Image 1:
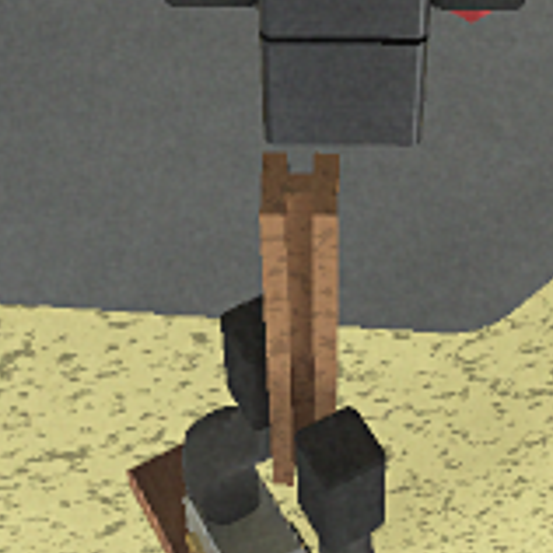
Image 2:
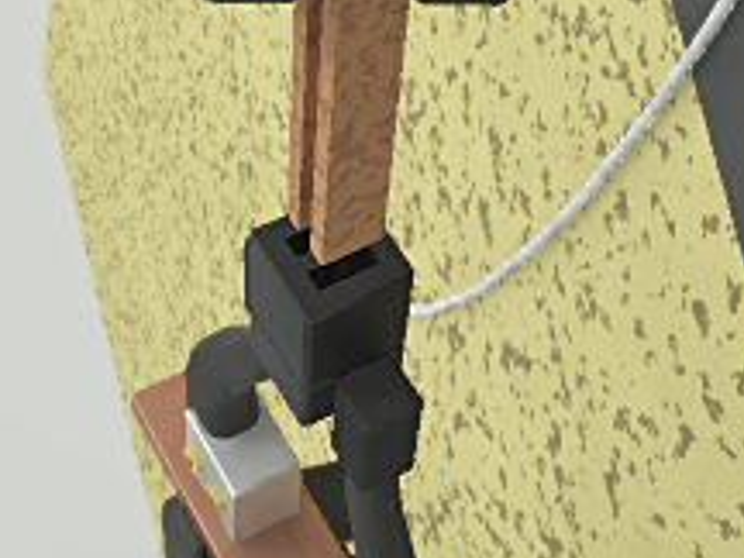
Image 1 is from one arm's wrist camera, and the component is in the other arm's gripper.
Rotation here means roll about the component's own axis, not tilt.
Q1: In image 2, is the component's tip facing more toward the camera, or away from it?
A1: Away
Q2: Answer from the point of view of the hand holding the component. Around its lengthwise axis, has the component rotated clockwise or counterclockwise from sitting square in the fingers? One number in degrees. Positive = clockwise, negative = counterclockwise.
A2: -30.6
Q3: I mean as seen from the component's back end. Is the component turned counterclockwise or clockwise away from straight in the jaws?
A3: Counterclockwise
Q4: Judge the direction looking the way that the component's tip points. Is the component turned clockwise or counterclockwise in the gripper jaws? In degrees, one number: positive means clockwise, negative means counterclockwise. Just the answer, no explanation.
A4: -30.6
